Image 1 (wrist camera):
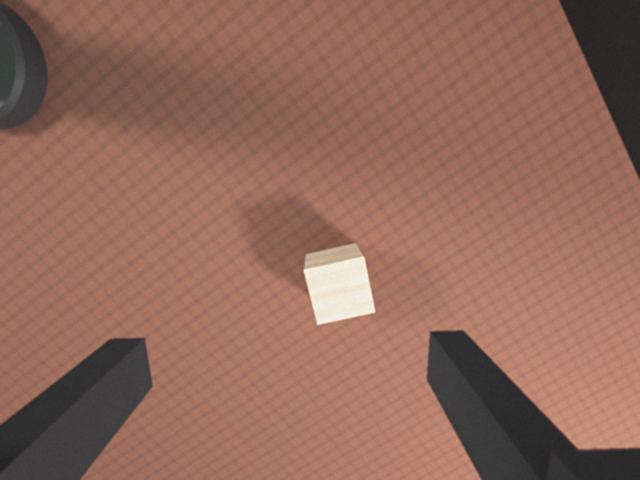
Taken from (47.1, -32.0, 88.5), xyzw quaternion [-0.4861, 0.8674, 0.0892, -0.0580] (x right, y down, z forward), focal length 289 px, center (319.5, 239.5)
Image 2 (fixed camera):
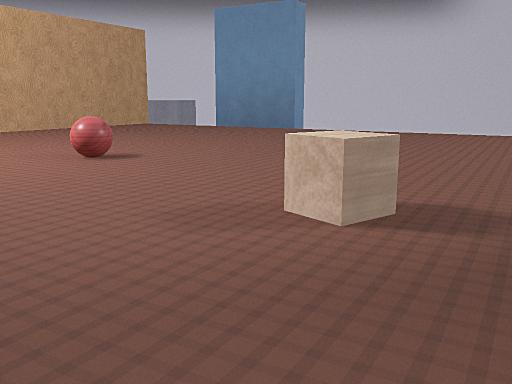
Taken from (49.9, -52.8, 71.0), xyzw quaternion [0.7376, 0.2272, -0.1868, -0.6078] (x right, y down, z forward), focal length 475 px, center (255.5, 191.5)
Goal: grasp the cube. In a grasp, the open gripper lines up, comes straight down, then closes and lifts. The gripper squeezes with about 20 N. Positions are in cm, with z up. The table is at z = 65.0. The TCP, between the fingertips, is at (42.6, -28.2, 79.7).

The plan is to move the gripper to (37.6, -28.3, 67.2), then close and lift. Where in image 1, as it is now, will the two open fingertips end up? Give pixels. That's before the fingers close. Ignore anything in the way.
(280, 308) and (396, 305)

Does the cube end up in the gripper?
Yes.

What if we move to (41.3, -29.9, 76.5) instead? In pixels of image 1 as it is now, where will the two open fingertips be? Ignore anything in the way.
(241, 316) and (445, 312)
